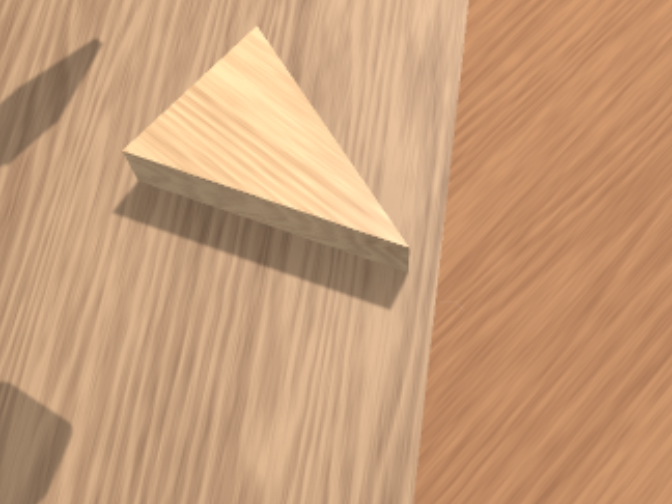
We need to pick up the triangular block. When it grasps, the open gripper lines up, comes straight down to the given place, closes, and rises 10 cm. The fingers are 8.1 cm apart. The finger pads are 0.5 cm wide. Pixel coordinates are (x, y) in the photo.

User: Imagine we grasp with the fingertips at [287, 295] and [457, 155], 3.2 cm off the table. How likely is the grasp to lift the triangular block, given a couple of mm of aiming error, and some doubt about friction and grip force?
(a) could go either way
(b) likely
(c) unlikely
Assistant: c
